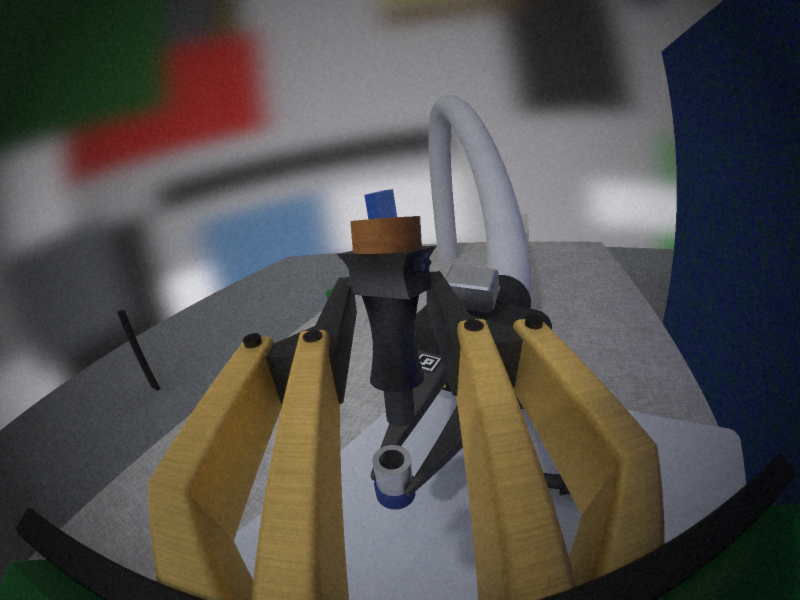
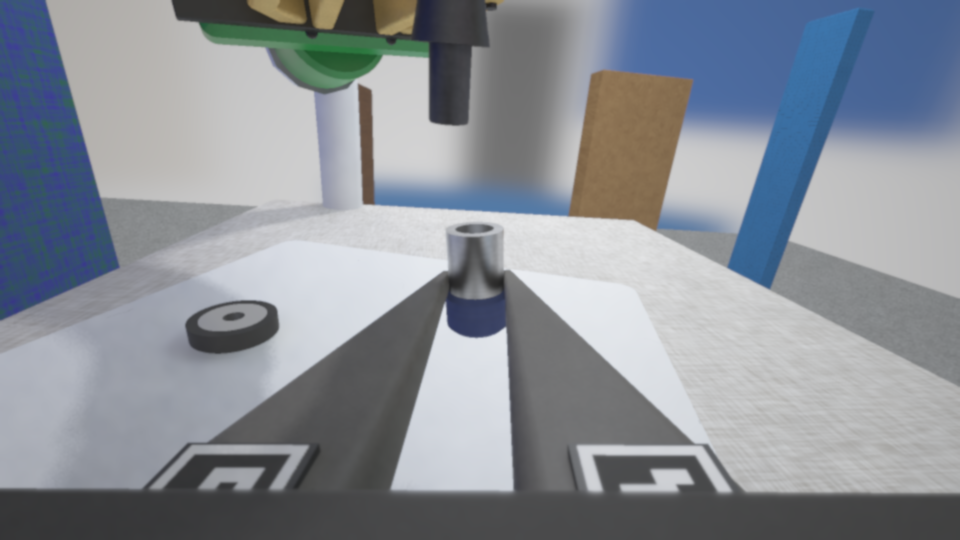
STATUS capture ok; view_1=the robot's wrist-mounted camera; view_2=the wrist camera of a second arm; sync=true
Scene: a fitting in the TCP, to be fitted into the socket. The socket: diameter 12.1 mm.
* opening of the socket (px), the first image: (391, 459)
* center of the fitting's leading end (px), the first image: (400, 418)
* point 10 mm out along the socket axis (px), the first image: (390, 446)
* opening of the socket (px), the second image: (474, 228)
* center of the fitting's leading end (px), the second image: (448, 122)
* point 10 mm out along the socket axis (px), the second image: (473, 196)
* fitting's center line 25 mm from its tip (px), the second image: (451, 15)
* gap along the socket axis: 0.0308 m
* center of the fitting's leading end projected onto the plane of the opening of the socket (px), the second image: (454, 229)
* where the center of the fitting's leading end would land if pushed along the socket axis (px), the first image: (403, 463)
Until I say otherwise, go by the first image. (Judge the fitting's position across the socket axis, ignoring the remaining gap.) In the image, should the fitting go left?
Yes
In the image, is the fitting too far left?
No
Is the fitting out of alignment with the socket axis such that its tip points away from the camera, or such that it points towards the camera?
towards
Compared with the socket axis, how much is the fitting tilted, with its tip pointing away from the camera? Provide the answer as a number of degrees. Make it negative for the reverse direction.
-10
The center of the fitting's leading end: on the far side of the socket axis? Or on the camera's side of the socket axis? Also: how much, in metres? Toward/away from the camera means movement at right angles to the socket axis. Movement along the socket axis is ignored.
camera's side, 0.0031 m
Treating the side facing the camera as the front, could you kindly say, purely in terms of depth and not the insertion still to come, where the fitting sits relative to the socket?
In front of it
